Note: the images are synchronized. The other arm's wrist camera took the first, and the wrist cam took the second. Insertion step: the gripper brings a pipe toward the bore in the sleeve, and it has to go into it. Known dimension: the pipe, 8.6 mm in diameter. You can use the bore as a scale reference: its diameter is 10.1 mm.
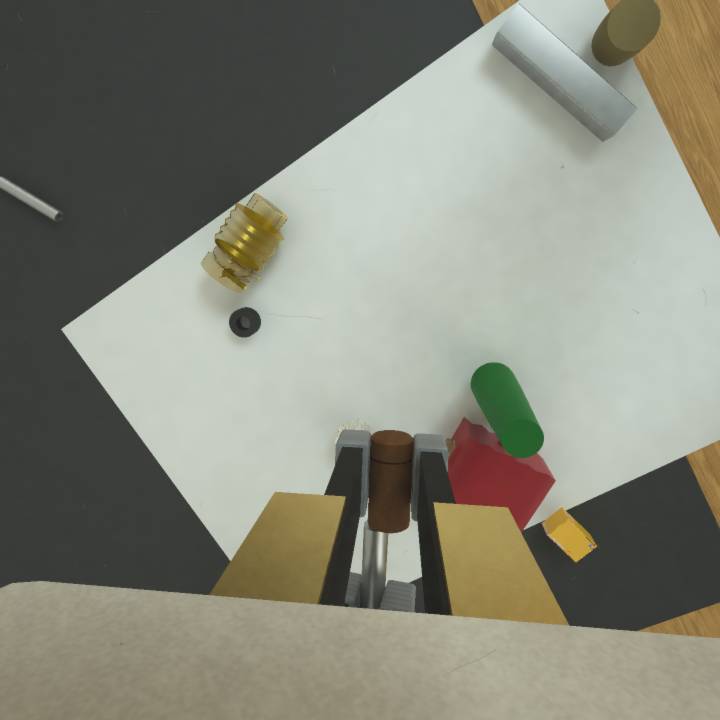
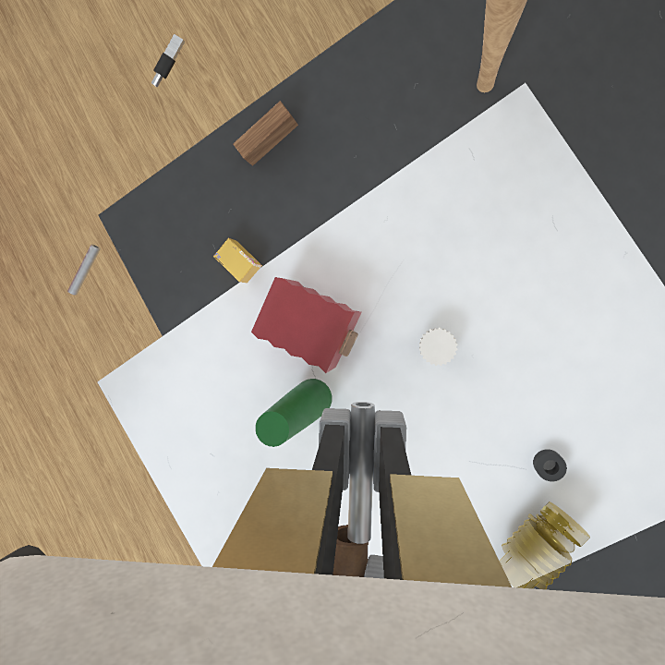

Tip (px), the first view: [376, 524]
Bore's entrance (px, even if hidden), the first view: [388, 523]
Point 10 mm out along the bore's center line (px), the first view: [387, 550]
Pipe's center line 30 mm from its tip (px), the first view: [372, 601]
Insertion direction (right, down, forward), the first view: [0.03, -0.99, -0.16]
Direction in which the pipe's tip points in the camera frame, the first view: [0.04, -0.98, -0.19]
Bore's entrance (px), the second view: [348, 534]
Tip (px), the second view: [359, 537]
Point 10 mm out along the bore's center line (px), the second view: [348, 509]
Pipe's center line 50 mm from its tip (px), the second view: [363, 404]
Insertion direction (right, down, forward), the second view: [0.00, 0.99, 0.13]
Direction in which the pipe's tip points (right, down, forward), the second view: [-0.02, 0.99, 0.10]
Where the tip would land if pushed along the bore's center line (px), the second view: [359, 537]
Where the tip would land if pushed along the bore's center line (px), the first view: [376, 523]
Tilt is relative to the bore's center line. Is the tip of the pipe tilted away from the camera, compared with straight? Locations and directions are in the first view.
No
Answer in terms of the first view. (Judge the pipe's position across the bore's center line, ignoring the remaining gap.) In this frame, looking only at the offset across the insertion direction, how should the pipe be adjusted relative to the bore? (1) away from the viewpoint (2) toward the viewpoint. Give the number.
1
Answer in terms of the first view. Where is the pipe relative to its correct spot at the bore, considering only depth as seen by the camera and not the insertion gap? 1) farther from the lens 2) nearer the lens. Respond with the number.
2
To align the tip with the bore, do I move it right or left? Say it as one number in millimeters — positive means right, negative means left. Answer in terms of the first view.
4.2
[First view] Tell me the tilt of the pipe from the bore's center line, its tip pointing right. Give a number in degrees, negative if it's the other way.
1
